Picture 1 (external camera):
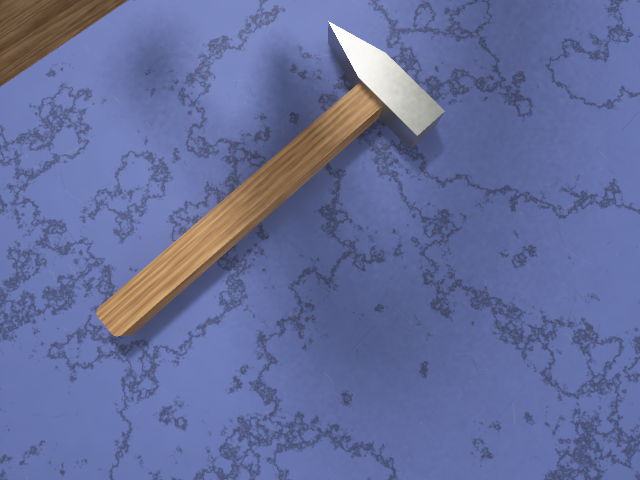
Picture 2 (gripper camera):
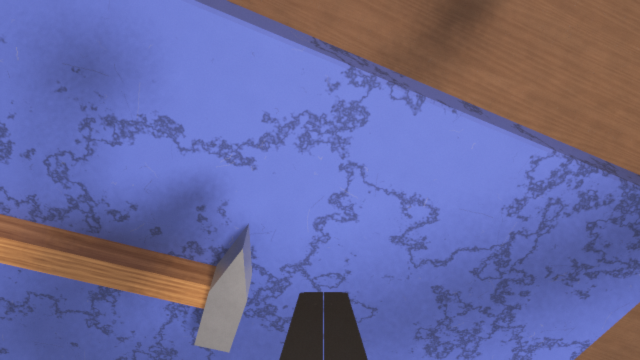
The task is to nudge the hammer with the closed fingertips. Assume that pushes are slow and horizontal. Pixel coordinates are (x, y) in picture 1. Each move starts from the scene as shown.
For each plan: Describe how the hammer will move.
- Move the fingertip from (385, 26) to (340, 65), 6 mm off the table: It slides, and turns counterclockwise by about 20° (seen from above).
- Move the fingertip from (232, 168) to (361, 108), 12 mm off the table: It slides, and turns counterclockwise by about 20° (seen from above).
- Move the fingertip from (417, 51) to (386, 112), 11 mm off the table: It slides, and turns clockwise by about 10° (seen from above).
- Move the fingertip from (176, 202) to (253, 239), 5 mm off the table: It slides, and turns counterclockwise by about 15° (seen from above).
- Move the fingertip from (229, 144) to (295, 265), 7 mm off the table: It slides, and turns counterclockwise by about 30° (seen from above).
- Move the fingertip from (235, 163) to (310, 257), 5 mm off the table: It slides, and turns counterclockwise by about 35° (seen from above).
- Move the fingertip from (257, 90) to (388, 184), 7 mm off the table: It slides, and turns counterclockwise by about 60° (seen from above).
